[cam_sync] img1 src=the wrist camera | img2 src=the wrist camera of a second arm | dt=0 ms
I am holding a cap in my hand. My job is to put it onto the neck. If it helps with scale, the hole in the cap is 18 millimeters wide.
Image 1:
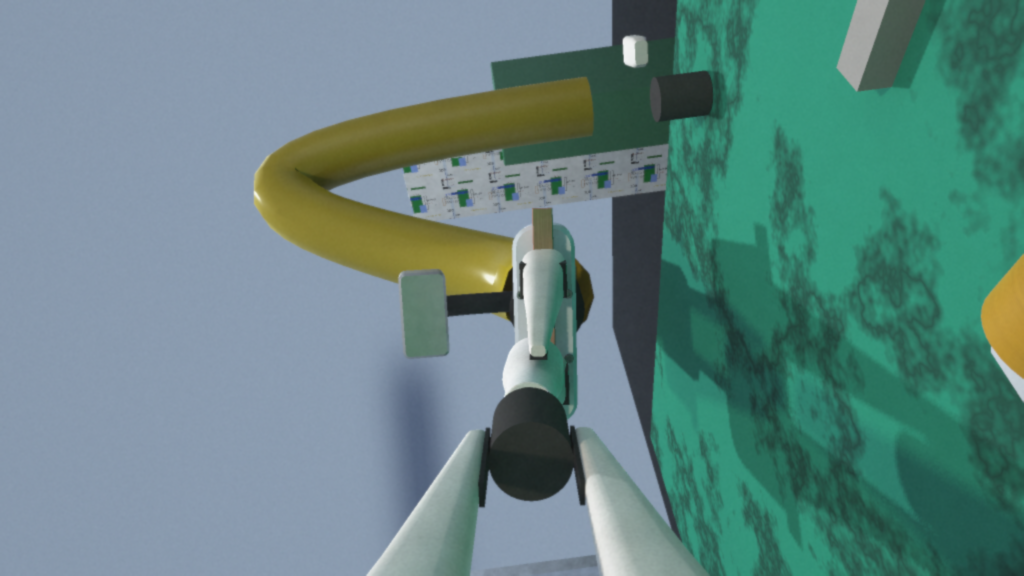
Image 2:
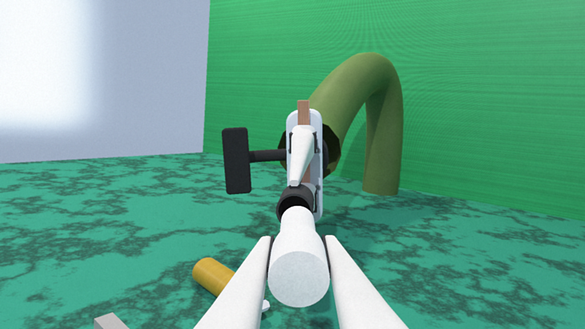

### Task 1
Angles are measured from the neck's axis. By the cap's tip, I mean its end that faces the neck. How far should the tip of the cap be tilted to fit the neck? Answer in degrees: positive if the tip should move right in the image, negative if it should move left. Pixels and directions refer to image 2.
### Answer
+4°
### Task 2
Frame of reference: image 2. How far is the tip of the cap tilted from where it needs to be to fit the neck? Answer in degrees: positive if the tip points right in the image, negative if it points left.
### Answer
-4°
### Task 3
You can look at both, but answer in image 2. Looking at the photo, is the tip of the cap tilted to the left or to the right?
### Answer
To the left.
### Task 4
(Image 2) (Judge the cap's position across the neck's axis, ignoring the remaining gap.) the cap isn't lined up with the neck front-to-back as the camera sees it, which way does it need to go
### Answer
forward, toward the camera
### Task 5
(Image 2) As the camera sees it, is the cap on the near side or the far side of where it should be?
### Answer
the far side
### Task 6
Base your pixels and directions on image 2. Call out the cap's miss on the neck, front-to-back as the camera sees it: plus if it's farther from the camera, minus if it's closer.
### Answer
+1 mm
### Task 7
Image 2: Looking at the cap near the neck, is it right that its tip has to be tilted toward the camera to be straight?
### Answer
No
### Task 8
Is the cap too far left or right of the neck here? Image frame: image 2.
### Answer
left
